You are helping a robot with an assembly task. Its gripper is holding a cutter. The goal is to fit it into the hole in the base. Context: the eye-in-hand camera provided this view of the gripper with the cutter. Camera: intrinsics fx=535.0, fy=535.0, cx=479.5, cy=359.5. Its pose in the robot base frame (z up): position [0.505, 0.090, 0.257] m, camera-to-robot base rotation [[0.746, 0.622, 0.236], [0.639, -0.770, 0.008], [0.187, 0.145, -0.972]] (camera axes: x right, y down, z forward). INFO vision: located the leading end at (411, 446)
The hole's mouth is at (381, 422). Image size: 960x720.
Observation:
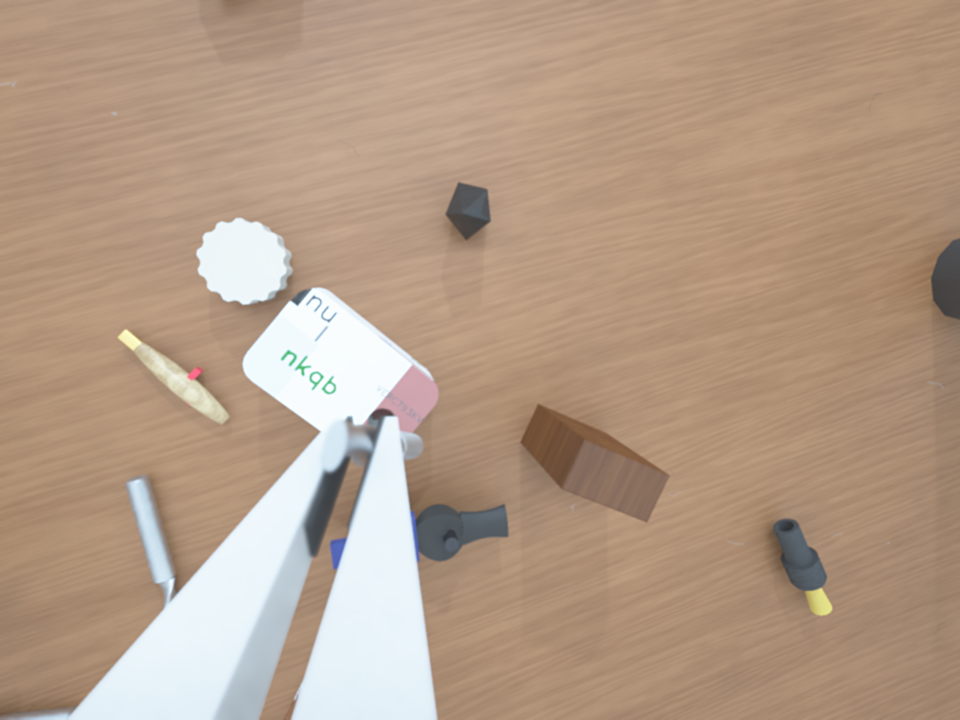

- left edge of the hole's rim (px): (367, 424)
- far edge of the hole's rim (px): (383, 436)
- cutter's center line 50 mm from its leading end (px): (389, 445)
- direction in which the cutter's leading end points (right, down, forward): [0.00, 0.16, 0.99]
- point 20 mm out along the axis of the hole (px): (382, 435)
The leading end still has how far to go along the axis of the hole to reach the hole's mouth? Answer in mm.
Hard to tell from nearly end-on: about 8 to 32 mm. A look from the side would help.
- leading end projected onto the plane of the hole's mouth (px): (407, 427)
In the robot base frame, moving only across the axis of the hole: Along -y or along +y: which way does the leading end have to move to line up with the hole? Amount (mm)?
-y, 5.0 mm
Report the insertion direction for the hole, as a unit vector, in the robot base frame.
[0.00, 0.00, -1.00]
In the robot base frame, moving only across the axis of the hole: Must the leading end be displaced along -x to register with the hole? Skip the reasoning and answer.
yes
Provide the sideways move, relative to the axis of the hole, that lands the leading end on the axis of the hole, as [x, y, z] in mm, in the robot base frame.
[-10.0, -5.0, 0.0]
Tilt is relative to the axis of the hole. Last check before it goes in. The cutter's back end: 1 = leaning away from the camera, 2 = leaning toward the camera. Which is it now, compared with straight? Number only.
2
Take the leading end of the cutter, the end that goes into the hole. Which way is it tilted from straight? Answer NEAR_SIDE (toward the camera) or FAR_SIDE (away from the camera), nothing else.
FAR_SIDE
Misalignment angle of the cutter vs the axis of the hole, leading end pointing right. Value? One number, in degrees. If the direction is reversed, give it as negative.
9
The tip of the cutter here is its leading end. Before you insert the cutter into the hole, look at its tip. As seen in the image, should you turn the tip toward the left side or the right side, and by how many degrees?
The left side, 9 degrees
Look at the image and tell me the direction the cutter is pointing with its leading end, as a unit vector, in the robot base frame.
[0.33, -0.12, -0.94]
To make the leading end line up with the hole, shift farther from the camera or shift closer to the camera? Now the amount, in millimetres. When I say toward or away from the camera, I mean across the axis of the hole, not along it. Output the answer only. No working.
closer, 3.7 mm
